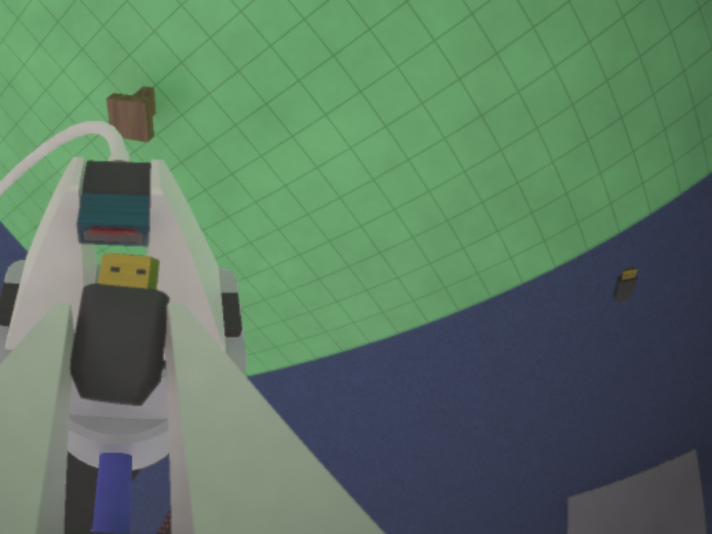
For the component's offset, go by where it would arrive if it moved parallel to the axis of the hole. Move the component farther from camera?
No

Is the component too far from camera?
Yes

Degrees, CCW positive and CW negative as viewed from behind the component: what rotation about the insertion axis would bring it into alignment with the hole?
-3.5°

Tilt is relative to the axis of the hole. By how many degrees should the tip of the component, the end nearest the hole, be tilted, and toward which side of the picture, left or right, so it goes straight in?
3.8° to the left

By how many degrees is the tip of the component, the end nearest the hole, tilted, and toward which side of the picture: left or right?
3.8° to the right

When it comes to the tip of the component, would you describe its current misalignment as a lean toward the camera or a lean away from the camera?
Toward

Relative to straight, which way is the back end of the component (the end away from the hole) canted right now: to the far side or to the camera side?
Far side

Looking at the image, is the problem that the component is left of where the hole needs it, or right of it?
It's right of it.
